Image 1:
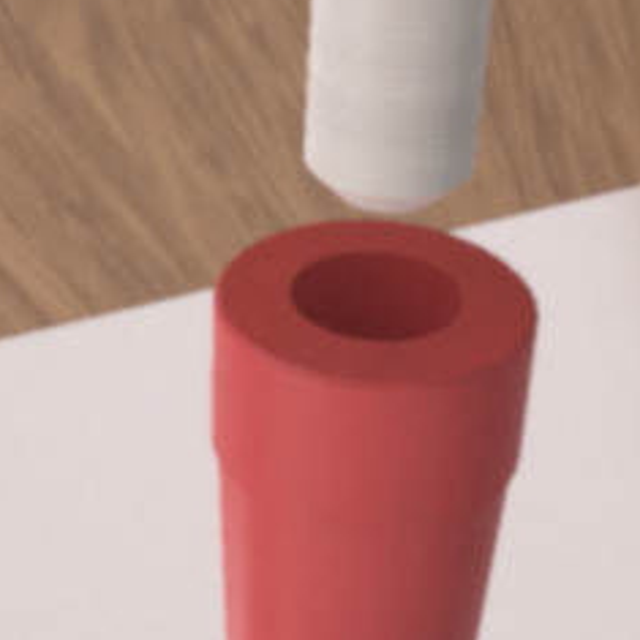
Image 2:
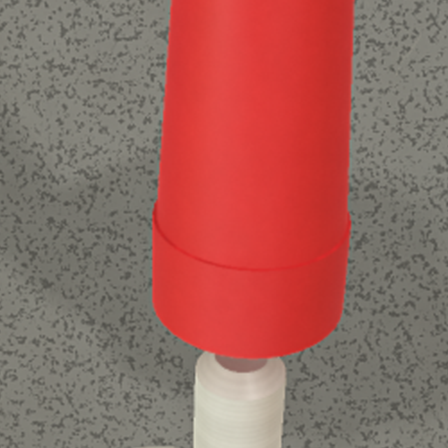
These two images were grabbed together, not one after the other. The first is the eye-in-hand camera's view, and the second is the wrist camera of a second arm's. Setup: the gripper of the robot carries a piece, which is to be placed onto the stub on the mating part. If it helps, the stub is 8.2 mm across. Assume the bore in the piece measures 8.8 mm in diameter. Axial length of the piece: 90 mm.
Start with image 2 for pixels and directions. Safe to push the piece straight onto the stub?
Yes. It's lined up and straight, so push it straight on.
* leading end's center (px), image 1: (376, 294)
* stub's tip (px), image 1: (387, 189)
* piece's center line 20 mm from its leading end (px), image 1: (352, 596)
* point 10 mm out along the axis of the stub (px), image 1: (373, 361)
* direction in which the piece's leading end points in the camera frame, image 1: [0.03, -0.86, -0.51]
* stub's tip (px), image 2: (241, 355)
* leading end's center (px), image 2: (247, 300)
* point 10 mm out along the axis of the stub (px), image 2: (246, 261)
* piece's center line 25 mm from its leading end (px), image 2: (260, 34)
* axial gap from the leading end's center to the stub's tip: 6.1 mm
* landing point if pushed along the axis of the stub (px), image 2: (244, 356)
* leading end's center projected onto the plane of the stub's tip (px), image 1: (384, 186)
